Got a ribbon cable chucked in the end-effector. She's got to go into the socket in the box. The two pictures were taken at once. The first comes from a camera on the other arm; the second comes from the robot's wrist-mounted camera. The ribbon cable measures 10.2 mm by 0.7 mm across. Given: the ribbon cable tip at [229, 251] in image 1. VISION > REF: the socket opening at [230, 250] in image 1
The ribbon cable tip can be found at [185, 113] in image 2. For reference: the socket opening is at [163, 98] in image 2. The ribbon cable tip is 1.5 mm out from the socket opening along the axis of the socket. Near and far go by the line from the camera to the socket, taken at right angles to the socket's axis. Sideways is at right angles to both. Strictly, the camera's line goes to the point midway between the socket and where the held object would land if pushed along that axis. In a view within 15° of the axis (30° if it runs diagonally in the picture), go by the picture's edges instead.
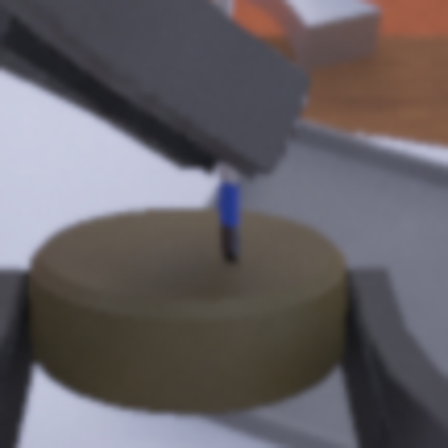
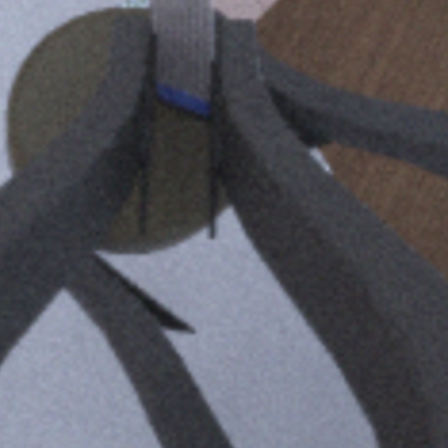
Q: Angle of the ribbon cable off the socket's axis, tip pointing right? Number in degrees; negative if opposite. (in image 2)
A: 13
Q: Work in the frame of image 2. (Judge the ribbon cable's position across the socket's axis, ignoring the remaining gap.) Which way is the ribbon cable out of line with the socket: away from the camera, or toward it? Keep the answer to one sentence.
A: It is out of line toward the camera.
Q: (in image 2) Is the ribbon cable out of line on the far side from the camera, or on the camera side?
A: On the camera side, 1.1 mm.
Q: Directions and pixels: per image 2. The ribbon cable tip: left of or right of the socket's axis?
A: Right
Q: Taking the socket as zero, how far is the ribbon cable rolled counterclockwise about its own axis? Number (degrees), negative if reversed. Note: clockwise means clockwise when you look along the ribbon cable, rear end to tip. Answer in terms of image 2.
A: 11
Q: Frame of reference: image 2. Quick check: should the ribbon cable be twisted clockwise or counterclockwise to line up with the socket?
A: clockwise
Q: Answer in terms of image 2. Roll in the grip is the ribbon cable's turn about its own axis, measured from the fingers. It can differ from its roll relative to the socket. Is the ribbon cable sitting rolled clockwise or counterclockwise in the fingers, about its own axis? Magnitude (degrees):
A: 23° clockwise
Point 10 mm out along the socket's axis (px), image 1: [230, 185]
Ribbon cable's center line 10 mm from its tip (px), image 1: [227, 182]
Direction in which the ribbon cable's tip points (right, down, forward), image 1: [0.03, 0.99, -0.16]
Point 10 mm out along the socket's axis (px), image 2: [172, 81]
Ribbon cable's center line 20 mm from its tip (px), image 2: [183, 66]
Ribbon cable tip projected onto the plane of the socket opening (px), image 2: [183, 116]
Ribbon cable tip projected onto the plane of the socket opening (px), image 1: [229, 261]
